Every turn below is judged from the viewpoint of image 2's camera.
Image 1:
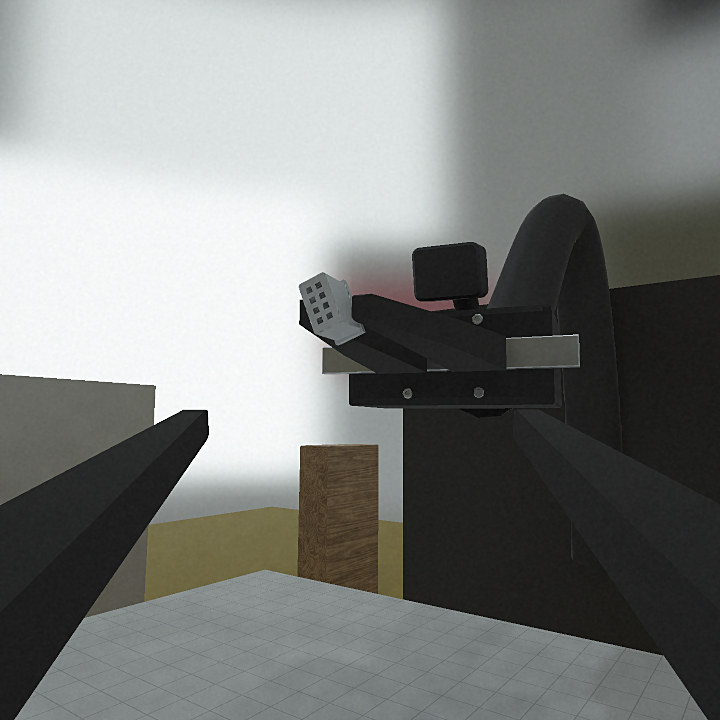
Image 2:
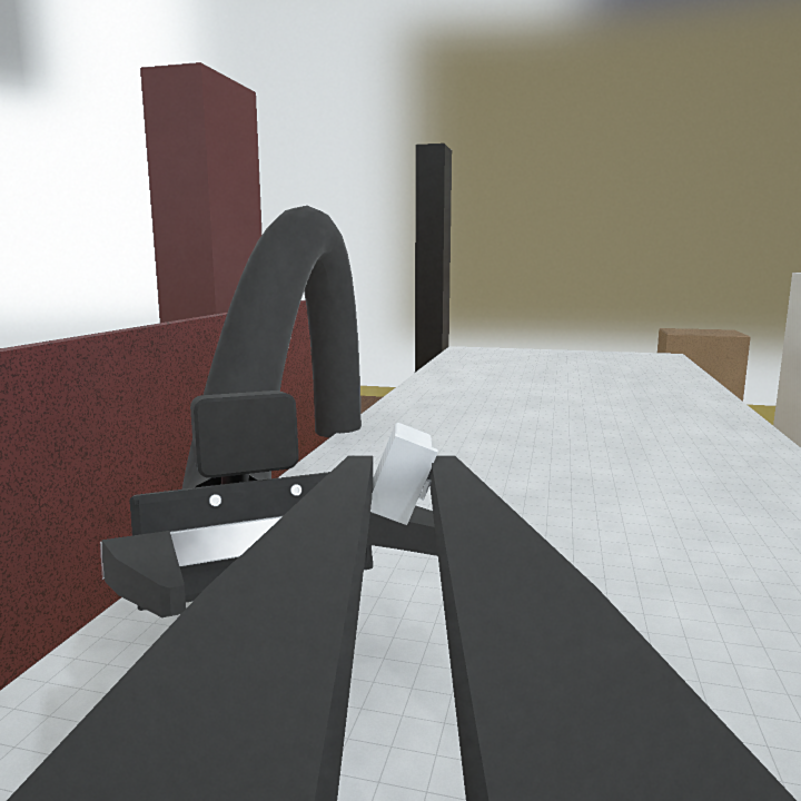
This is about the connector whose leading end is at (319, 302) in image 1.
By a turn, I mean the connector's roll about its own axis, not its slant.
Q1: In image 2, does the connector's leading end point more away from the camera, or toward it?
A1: Away
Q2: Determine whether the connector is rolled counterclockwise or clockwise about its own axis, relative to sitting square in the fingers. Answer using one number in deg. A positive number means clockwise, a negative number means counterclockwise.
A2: 22
